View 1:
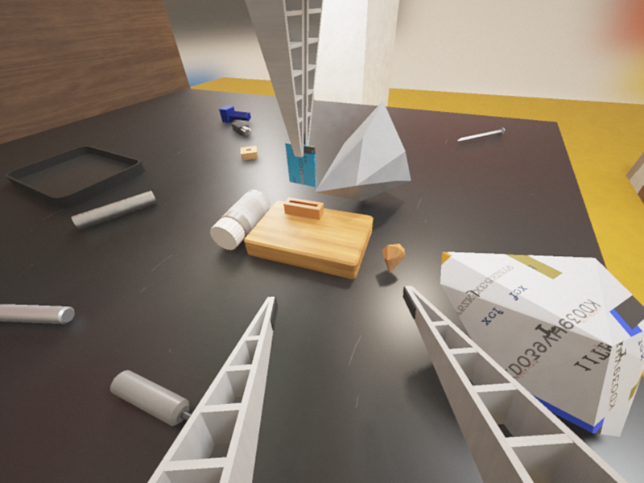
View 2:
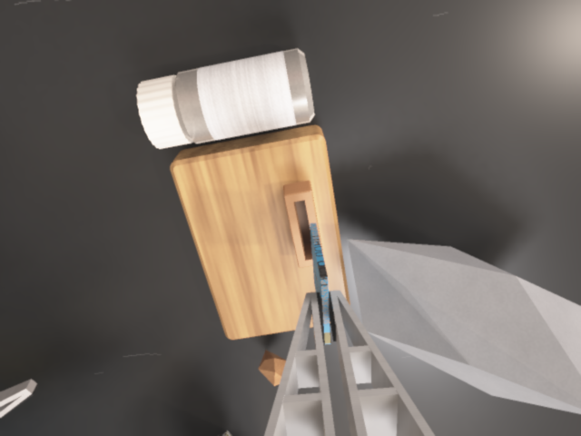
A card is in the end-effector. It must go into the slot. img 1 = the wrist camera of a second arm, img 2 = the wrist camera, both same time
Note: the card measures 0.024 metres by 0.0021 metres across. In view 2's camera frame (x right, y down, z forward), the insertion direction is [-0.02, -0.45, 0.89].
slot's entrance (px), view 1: [303, 203]
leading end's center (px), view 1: [302, 184]
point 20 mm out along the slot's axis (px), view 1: [301, 181]
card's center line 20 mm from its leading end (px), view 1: [301, 160]
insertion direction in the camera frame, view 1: [0.04, 0.75, 0.66]
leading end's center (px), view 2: [314, 253]
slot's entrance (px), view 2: [305, 231]
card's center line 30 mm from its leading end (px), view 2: [325, 307]
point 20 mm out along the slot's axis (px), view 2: [308, 259]
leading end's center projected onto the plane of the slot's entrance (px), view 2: [311, 230]
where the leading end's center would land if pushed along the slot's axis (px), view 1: [304, 201]
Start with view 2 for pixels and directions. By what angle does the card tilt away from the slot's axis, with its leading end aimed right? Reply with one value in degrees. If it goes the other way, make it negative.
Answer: -1
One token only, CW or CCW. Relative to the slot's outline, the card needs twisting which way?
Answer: CCW
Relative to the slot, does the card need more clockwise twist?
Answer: No.
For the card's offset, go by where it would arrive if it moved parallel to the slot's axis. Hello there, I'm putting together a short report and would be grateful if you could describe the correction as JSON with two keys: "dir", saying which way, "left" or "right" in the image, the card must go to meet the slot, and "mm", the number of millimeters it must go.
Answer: {"dir": "left", "mm": 2.6}
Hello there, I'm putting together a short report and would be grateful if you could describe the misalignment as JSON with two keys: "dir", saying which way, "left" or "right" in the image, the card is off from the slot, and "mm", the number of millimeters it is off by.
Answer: {"dir": "right", "mm": 2.6}
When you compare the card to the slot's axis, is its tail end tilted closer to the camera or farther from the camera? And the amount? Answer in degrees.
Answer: 0°
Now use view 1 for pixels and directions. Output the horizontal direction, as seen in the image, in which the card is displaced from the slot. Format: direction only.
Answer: right
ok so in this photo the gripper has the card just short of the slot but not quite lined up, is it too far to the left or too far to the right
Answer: too far to the right
